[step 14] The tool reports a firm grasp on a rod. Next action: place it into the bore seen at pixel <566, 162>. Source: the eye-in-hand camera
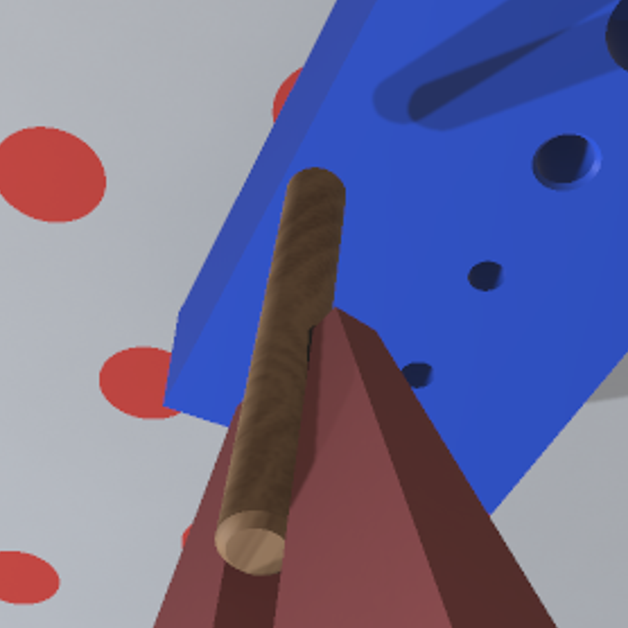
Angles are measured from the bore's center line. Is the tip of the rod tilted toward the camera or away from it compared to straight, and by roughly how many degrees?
Away from the camera, 5°
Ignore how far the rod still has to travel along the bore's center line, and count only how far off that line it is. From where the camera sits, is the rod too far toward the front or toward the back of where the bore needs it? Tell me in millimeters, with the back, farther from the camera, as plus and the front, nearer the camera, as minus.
-7.8 mm
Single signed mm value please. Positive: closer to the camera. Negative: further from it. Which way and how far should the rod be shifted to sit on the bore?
-7.8
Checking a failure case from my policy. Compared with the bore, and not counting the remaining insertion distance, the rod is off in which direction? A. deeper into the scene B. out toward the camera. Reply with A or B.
B
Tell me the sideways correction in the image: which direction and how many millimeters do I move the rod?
Right, 31.4 mm
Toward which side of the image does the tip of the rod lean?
Right
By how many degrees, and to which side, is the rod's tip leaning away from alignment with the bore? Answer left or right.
3 degrees, right
